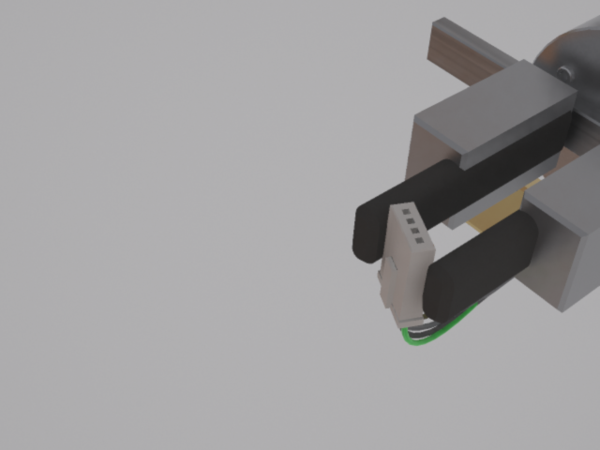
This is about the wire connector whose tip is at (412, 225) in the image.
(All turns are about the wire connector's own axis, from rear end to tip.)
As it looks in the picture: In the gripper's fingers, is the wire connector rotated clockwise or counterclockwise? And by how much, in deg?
Clockwise, 26°
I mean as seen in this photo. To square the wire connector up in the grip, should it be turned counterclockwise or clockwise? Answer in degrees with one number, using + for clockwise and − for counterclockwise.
-26
